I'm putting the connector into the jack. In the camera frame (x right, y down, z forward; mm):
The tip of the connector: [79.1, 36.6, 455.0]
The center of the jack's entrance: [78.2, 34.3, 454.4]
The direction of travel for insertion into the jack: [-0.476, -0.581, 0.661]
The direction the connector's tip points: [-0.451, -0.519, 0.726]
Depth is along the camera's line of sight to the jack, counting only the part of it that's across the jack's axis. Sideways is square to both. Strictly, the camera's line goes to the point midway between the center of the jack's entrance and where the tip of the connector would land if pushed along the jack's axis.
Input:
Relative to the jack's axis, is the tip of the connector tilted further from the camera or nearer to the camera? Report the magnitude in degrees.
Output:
further, 5 deg
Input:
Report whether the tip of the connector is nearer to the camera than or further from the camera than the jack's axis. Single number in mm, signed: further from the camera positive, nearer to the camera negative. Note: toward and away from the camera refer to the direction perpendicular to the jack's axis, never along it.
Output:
2
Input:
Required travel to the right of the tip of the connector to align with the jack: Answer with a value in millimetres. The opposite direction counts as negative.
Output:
1
